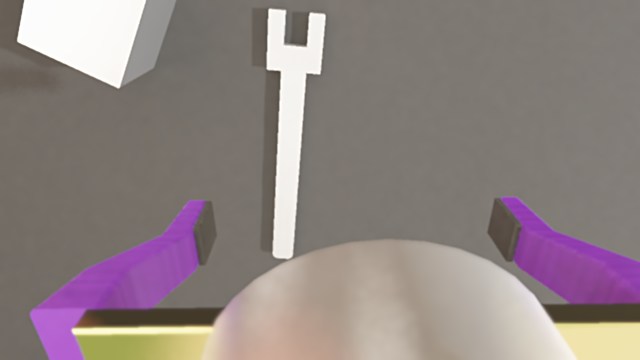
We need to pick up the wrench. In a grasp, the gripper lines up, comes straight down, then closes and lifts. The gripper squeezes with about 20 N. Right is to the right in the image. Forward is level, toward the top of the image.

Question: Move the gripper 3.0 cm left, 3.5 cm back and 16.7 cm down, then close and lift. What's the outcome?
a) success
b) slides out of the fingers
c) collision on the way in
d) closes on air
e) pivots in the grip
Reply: a

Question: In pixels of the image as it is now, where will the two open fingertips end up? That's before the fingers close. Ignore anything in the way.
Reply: (230, 133) and (348, 132)

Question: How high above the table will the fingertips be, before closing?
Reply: 0.5 cm
